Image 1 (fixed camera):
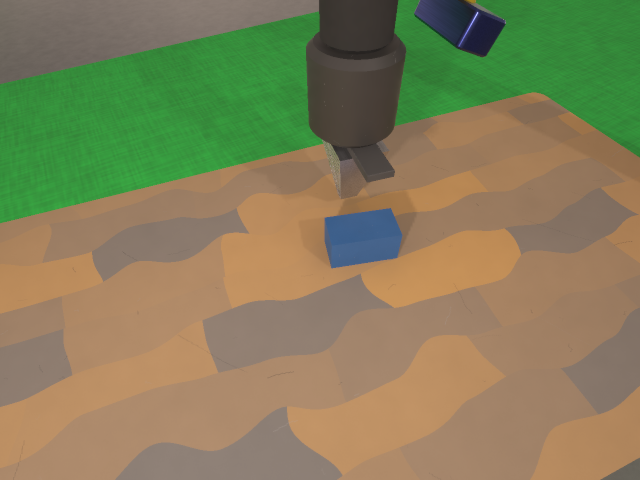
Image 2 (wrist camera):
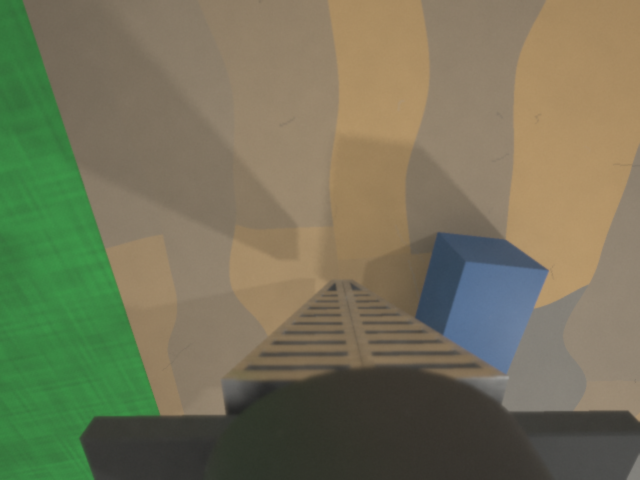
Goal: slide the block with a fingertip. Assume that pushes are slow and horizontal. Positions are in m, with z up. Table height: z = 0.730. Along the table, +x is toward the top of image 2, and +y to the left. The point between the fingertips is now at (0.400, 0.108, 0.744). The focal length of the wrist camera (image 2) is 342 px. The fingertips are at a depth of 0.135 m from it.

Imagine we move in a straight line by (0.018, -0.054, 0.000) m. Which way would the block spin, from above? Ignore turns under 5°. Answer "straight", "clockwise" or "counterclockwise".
clockwise

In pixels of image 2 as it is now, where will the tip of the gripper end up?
(484, 253)

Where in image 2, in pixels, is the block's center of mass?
(467, 310)
